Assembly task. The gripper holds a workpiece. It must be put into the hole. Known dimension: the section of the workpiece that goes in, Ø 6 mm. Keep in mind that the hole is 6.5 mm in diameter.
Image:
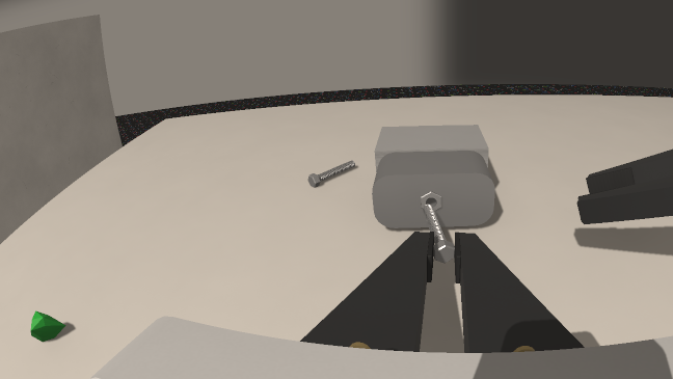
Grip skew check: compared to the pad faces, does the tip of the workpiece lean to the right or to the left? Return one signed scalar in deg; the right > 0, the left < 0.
-14
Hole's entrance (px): (431, 202)
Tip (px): (427, 208)
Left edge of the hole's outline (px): (425, 202)
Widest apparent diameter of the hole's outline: 11 px
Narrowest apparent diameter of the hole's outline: 10 px
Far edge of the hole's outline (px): (431, 207)
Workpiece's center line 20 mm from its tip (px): (435, 227)
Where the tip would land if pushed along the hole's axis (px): (427, 202)
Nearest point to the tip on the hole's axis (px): (431, 208)
